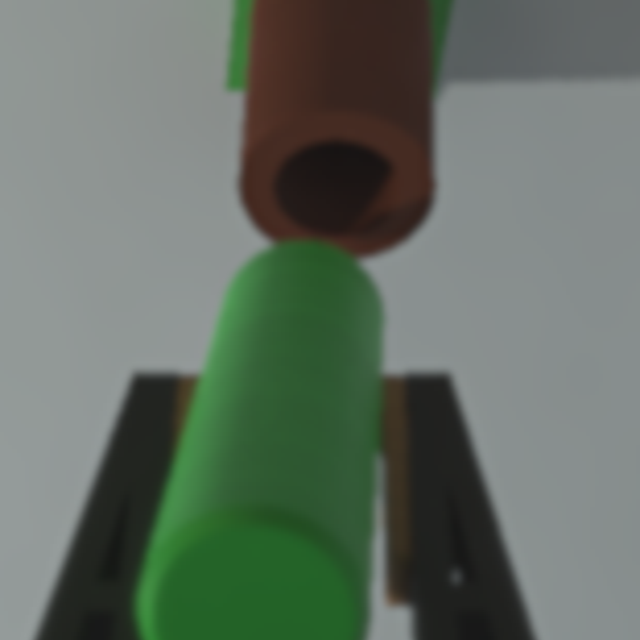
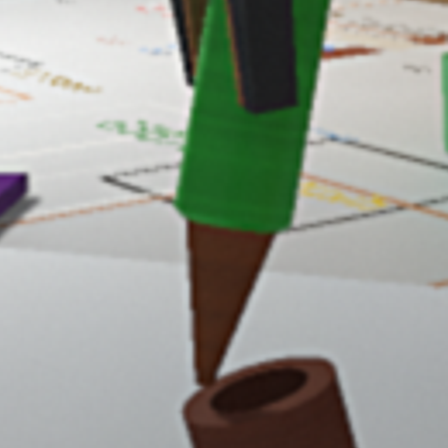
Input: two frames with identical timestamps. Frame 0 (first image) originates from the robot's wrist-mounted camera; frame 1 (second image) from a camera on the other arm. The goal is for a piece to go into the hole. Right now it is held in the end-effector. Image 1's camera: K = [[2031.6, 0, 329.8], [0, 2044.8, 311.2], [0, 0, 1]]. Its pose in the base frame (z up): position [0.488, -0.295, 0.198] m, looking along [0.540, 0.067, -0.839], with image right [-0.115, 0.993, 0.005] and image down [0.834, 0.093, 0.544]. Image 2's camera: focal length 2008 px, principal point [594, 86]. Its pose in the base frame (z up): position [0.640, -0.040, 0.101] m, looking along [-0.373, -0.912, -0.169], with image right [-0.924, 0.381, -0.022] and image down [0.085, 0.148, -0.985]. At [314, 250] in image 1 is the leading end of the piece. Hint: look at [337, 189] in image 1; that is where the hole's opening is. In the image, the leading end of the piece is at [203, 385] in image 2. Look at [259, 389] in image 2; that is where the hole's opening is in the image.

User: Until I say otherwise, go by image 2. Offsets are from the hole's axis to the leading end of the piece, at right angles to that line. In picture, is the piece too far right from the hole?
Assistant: No
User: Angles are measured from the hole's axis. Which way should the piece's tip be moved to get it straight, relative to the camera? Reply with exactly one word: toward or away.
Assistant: away
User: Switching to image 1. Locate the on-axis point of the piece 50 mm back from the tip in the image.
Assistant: [283, 438]
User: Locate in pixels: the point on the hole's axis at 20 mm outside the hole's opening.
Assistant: [333, 333]
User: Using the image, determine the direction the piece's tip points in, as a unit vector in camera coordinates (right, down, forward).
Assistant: [0.04, -0.32, 0.95]
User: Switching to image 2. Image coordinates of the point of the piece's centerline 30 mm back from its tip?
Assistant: [244, 149]
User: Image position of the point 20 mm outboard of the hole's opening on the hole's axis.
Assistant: [217, 242]
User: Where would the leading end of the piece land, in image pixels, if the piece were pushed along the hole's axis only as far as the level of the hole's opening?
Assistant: [209, 402]
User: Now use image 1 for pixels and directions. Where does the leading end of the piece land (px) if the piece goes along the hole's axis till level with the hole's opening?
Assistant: [315, 233]
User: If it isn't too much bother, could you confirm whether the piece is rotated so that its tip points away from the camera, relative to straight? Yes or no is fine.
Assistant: Yes
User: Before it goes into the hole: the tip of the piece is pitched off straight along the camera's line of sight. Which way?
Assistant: Away from the lens
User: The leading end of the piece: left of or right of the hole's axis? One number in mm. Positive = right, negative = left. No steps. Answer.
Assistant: -2.1
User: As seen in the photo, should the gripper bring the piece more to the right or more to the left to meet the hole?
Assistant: It should bring it more to the right.
